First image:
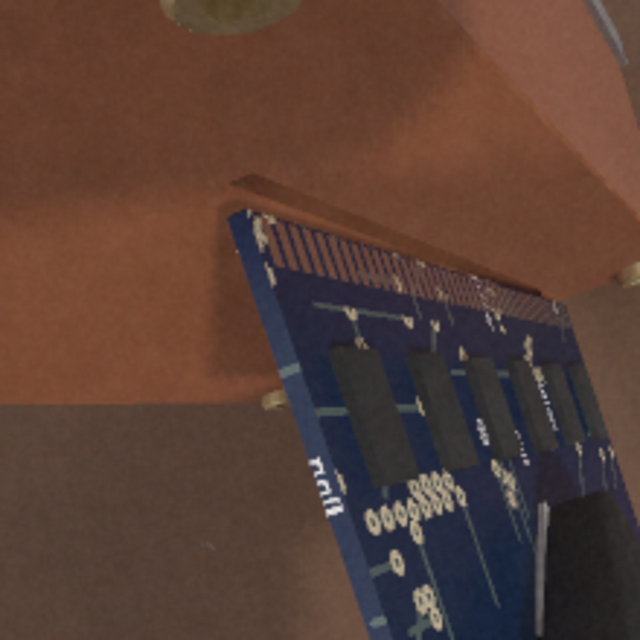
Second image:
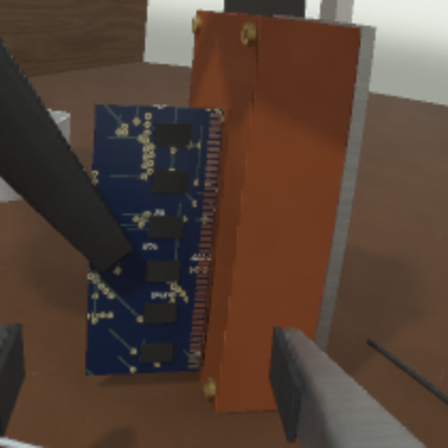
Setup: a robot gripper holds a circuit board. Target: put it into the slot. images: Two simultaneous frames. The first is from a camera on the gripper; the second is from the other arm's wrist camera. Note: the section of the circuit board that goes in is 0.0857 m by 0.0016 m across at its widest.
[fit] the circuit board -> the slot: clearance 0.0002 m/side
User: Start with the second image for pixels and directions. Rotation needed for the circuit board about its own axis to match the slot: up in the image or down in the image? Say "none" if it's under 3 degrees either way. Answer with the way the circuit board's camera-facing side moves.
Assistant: none
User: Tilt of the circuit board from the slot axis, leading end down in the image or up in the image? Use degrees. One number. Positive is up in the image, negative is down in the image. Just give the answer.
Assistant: 0.7
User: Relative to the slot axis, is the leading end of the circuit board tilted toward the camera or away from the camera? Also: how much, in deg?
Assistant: away, 1.4 degrees
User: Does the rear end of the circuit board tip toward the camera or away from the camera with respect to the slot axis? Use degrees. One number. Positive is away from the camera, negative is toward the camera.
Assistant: -1.4
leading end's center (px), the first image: (457, 275)
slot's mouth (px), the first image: (452, 260)
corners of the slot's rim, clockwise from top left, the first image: (239, 188), (265, 177), (553, 294), (540, 299)
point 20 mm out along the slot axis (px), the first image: (508, 441)
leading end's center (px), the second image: (211, 246)
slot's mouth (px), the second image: (216, 247)
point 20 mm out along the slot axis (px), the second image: (152, 246)
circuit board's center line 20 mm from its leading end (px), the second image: (147, 247)
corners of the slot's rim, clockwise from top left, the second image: (228, 114), (230, 115), (203, 365), (202, 362)
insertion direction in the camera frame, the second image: [0.98, 0.00, 0.19]
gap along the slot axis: 2 mm
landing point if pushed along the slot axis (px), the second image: (216, 247)
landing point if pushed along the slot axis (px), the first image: (452, 260)
